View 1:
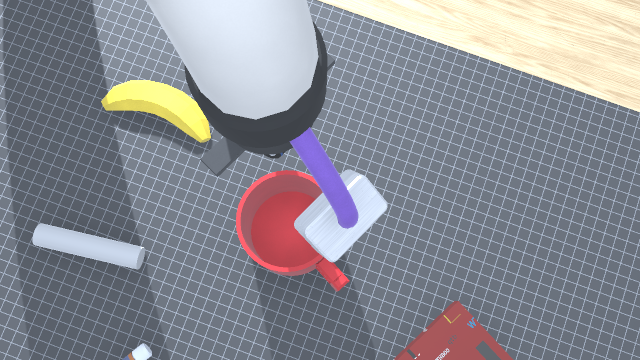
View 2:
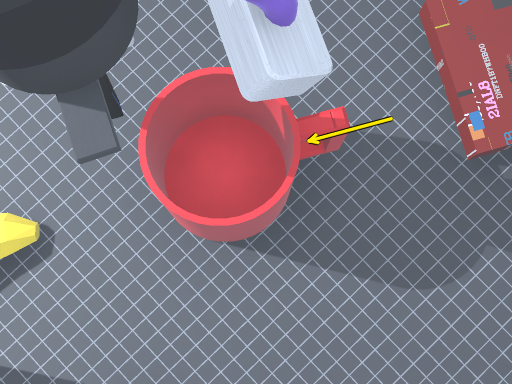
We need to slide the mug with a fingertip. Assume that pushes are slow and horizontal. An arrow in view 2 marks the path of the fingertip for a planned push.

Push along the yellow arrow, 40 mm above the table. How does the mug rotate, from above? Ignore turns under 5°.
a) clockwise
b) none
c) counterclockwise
b
